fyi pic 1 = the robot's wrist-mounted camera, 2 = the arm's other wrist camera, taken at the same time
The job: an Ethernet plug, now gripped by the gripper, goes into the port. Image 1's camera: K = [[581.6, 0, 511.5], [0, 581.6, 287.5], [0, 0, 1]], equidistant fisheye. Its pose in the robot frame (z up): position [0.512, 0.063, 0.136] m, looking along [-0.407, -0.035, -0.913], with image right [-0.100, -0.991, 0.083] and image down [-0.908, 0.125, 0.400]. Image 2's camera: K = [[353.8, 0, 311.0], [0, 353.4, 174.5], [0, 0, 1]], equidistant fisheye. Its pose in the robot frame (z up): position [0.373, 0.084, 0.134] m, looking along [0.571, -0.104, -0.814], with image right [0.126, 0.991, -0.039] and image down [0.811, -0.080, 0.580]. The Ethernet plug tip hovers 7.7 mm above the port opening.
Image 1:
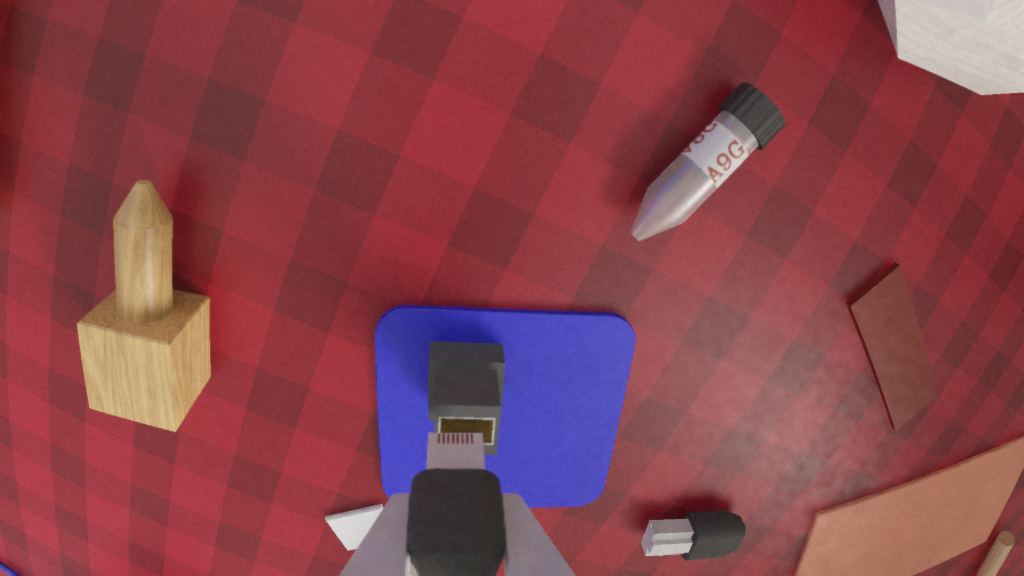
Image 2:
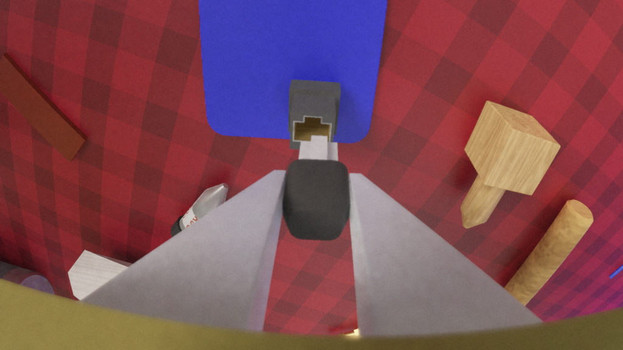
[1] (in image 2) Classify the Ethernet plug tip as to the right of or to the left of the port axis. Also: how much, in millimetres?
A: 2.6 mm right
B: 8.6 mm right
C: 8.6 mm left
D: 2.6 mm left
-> A
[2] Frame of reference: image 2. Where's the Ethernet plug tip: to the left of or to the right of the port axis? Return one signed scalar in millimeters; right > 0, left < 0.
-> 2.6
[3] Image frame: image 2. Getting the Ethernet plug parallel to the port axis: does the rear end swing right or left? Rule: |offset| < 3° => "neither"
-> neither
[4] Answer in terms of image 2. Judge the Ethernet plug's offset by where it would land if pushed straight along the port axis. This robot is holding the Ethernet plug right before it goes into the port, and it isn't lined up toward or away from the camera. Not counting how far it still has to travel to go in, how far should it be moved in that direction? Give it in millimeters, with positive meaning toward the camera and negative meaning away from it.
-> +2.3 mm
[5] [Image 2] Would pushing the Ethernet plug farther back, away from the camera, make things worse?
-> Yes
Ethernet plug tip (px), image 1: (455, 444)
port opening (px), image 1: (466, 431)
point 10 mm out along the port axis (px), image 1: (467, 458)
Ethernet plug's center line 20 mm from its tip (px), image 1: (456, 508)
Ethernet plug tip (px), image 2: (318, 150)
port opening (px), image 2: (311, 132)
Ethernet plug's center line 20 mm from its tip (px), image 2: (317, 187)
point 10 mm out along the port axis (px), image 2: (310, 147)
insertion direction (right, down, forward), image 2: [0.04, -0.58, 0.81]
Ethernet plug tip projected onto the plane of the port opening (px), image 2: (319, 138)
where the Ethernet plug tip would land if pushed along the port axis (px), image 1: (455, 423)
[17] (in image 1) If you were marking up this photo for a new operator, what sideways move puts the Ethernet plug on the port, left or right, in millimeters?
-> Right, 2.5 mm
